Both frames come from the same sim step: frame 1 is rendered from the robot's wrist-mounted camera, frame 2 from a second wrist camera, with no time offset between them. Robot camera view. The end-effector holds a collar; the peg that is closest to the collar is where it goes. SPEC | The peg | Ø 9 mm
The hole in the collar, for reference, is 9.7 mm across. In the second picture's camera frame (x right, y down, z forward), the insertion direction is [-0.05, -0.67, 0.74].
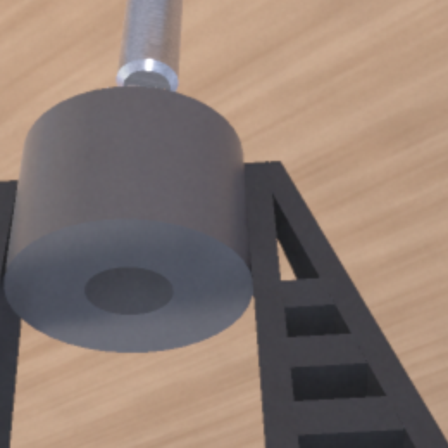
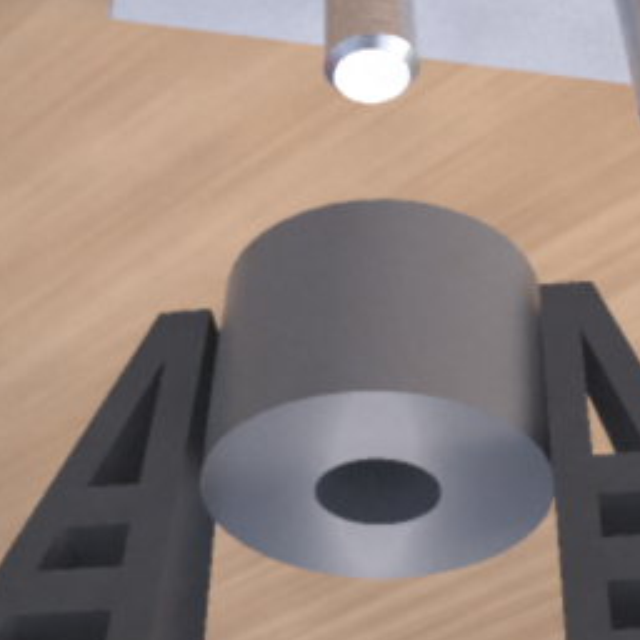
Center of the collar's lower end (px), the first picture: x=133, y=158
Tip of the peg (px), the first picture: x=146, y=87
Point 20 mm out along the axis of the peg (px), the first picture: x=136, y=201
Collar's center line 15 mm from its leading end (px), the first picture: x=129, y=268
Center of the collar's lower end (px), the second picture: x=383, y=300
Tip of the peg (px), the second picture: x=372, y=76
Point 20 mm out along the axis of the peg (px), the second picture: x=378, y=253
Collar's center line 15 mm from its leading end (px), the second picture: x=378, y=459
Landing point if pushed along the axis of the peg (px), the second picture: x=377, y=130
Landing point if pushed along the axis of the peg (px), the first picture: x=144, y=48
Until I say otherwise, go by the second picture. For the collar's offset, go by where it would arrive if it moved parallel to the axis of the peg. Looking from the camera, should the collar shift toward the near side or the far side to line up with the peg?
Near side
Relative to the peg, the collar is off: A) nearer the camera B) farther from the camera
B
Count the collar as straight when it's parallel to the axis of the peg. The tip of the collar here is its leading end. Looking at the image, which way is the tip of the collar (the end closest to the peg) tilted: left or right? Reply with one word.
right
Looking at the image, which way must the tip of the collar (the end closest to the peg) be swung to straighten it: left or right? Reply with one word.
left
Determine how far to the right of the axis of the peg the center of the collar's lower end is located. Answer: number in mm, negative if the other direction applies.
0.3
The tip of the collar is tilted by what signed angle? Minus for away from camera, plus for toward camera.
-2.3°
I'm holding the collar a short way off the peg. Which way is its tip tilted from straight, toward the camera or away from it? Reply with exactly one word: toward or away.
away
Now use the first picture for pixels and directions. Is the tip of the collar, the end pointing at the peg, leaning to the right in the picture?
No
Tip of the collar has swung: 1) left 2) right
1
